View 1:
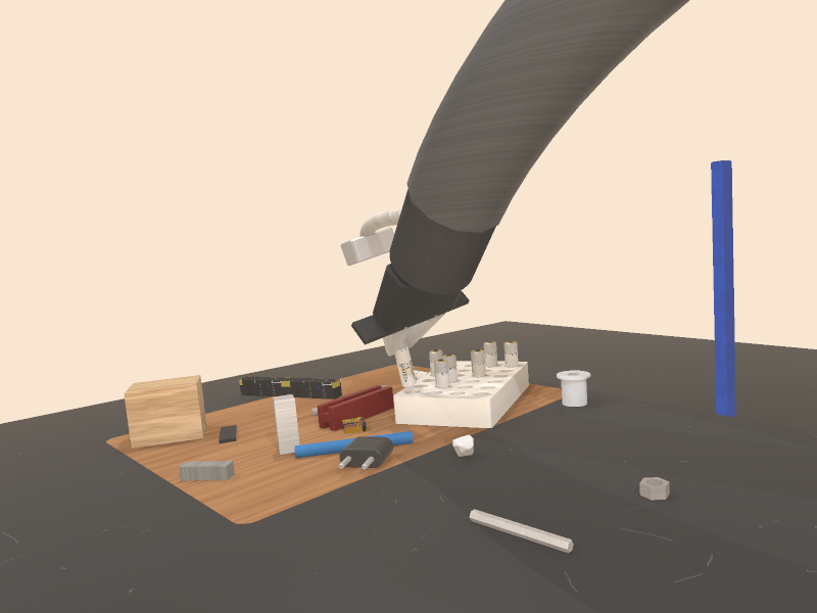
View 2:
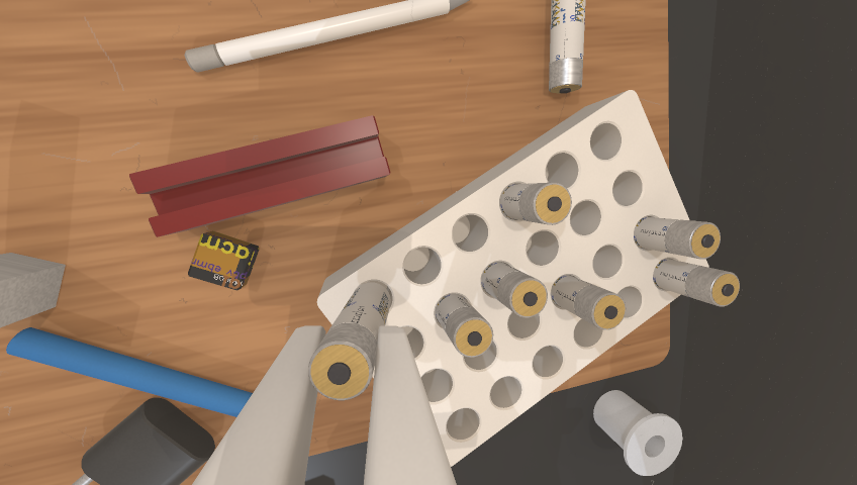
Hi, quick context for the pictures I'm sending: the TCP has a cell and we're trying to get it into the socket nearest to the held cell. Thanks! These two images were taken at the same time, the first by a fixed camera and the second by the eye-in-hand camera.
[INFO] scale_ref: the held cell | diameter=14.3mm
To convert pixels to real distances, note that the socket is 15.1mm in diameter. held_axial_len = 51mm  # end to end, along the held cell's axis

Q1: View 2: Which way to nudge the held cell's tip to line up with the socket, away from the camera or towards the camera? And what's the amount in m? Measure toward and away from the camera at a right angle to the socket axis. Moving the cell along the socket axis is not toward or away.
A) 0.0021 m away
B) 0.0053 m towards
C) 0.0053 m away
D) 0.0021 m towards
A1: A
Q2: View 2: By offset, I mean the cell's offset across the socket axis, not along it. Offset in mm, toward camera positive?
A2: 2.1 mm
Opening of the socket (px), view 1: (412, 391)
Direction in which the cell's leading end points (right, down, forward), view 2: [-0.03, -0.15, 0.99]
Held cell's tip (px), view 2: (371, 300)
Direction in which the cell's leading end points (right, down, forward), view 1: [0.22, 0.95, 0.22]
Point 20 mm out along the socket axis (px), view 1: (410, 371)
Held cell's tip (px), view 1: (409, 384)
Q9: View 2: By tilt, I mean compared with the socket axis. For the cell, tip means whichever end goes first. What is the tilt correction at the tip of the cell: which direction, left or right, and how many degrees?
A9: Left, 10°
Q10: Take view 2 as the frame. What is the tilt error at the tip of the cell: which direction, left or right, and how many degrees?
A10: Right, 10°
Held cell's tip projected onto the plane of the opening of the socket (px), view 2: (370, 295)
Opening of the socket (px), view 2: (373, 299)
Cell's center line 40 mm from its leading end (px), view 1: (400, 346)
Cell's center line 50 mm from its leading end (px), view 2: (339, 372)
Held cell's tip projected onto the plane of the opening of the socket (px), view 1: (410, 391)
